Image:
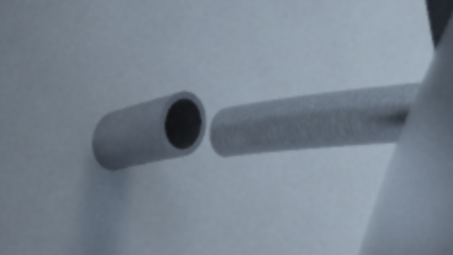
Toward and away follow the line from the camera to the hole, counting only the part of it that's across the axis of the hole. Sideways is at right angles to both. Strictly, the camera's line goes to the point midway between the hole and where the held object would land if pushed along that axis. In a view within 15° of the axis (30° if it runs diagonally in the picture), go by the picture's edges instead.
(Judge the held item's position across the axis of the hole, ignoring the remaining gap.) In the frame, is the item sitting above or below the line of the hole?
Below

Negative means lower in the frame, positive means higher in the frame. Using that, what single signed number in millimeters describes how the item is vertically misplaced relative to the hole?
-3 mm

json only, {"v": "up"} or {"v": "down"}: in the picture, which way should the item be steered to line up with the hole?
{"v": "up"}

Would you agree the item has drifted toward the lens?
Yes

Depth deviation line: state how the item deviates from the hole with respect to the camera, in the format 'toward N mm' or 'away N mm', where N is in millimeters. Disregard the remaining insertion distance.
toward 3 mm

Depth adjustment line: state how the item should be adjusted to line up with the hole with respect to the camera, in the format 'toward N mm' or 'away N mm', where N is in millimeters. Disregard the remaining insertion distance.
away 3 mm
